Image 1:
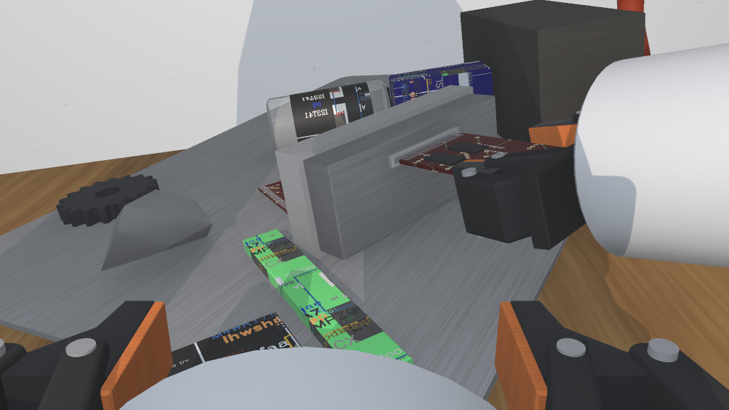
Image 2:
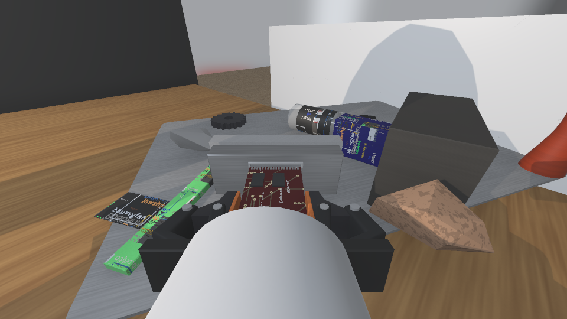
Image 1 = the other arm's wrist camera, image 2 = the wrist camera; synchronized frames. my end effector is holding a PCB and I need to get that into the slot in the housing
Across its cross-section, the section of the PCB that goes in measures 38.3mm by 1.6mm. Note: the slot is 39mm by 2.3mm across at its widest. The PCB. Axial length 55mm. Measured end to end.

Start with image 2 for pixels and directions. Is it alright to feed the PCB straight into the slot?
Yes. It's lined up and straight, so guide it straight in.

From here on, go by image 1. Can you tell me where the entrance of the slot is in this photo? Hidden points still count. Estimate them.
(427, 146)

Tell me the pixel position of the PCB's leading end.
(430, 147)

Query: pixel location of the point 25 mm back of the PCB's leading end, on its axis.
(478, 155)

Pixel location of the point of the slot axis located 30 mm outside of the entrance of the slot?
(485, 156)

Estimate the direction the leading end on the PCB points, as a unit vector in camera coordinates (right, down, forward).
[-0.67, -0.20, 0.71]

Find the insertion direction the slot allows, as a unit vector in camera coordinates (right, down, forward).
[-0.67, -0.20, 0.72]

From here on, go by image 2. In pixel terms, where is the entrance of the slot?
(275, 165)

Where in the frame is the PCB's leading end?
(275, 167)

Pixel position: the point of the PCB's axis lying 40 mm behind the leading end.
(272, 205)

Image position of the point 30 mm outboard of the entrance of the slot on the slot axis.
(274, 191)

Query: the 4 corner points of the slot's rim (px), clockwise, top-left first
(250, 164), (301, 164), (301, 167), (250, 167)

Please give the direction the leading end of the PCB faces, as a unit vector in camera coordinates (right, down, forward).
[0.00, -0.53, 0.85]

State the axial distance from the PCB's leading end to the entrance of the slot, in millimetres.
2.2 mm

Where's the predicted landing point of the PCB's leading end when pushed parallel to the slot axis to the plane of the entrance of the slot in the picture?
(275, 165)

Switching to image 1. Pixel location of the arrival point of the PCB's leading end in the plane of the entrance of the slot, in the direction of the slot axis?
(426, 146)

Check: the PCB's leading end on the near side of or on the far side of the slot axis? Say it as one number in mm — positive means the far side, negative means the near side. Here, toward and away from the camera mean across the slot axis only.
-0.3
